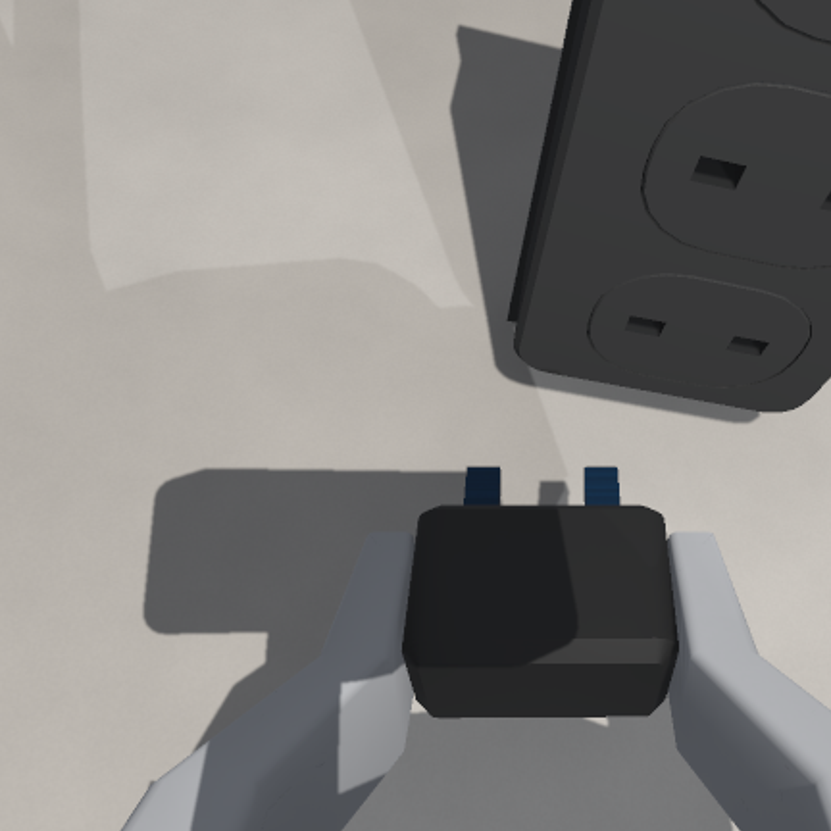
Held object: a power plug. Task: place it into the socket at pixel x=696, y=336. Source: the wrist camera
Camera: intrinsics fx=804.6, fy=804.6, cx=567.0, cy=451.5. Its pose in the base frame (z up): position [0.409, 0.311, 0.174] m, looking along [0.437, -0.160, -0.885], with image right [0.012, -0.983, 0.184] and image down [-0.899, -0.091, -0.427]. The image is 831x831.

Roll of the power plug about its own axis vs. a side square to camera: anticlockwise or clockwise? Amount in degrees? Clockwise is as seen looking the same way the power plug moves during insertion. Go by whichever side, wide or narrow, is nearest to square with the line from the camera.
0 deg
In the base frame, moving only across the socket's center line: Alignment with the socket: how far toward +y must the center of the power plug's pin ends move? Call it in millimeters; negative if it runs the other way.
-27.6
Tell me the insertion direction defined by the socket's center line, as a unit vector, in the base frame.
[1.00, -0.09, 0.00]
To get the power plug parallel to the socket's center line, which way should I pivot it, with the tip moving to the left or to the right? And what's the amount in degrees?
right, 7 deg
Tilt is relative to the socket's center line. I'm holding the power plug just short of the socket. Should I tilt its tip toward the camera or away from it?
Toward the camera.
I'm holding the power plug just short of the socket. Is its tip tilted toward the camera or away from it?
Away from the camera.
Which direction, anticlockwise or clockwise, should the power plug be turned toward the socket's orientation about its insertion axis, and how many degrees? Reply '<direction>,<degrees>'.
clockwise,10
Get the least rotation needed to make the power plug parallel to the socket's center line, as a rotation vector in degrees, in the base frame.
[-1, -14, -4]
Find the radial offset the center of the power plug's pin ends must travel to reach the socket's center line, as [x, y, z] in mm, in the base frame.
[-2.4, -27.6, 5.9]
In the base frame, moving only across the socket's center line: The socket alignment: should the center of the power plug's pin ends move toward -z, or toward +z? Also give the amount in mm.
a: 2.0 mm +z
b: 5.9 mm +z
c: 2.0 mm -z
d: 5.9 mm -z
b
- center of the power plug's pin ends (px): [542, 471]
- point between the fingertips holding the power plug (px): [541, 584]
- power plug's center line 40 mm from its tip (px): [541, 669]
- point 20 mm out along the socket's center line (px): [694, 420]
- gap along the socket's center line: 33.4 mm
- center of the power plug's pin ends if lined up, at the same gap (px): [692, 483]
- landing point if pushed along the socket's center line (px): [560, 327]
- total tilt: 15 deg
